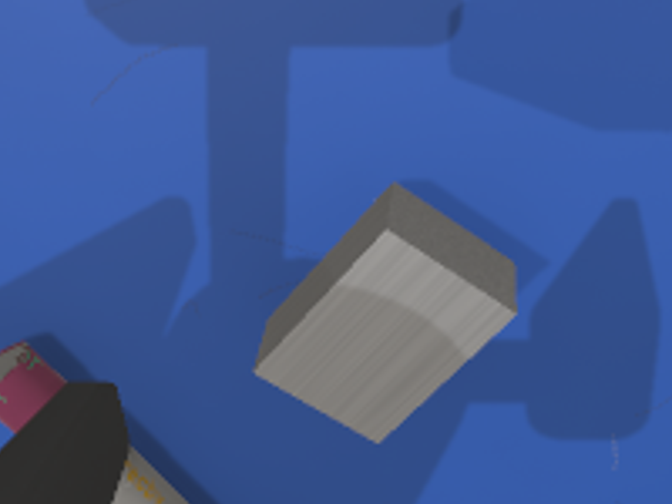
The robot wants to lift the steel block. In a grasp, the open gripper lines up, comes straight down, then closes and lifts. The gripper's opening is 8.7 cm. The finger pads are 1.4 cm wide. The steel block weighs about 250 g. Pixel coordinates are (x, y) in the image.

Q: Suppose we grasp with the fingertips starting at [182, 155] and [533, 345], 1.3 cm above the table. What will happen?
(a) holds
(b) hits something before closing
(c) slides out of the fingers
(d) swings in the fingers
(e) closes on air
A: a
